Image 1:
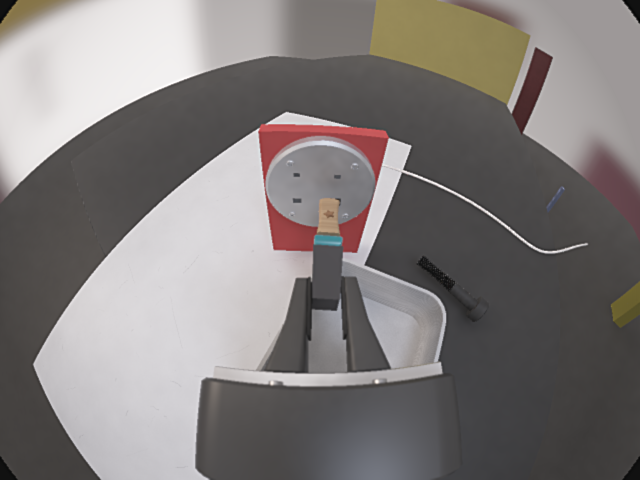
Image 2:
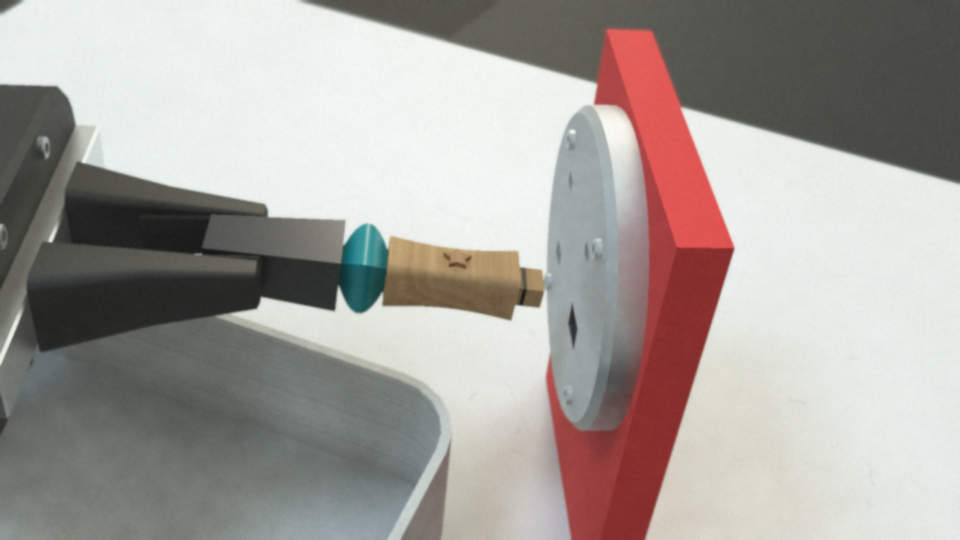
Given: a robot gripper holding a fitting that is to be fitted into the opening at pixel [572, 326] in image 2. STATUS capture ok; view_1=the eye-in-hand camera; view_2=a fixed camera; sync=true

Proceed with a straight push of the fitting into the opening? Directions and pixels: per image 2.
Not yet. Swing the fitting's tail end 6 degrees down in the image, pivoting on its tip. Move the fitting 8.3 mm down in the image and 1.8 mm away from the camera. Then push it straight in.
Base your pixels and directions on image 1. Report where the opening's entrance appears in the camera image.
x=334, y=202
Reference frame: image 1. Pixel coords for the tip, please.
x=329, y=201
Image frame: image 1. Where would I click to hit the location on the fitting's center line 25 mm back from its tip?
x=328, y=227
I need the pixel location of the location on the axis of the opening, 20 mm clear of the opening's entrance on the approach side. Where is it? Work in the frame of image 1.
x=335, y=223
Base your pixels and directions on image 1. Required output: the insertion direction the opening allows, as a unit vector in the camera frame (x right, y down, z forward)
[0.00, -0.78, 0.63]
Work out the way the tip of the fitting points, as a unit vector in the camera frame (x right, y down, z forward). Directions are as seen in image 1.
[0.05, -0.72, 0.69]
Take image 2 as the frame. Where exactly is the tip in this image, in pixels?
x=541, y=288
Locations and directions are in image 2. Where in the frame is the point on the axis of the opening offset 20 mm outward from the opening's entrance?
x=485, y=325
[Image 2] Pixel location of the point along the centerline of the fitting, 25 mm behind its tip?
x=431, y=276
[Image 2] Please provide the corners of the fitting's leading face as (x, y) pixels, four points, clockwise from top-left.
x=542, y=269, x=544, y=291, x=540, y=308, x=538, y=286
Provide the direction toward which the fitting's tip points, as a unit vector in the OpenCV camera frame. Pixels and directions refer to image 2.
[0.99, 0.12, 0.12]
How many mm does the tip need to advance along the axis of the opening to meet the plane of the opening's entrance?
7.5 mm
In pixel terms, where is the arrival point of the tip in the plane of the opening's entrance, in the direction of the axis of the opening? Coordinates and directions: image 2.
x=574, y=289
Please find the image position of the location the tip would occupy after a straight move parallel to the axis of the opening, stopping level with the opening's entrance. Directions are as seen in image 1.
x=328, y=193
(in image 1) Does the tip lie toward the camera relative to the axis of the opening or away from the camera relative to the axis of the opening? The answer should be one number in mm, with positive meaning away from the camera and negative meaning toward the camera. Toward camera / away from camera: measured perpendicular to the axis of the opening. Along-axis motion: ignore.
-7.8
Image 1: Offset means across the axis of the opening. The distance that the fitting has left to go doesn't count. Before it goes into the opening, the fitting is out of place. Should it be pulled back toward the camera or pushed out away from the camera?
Pushed out
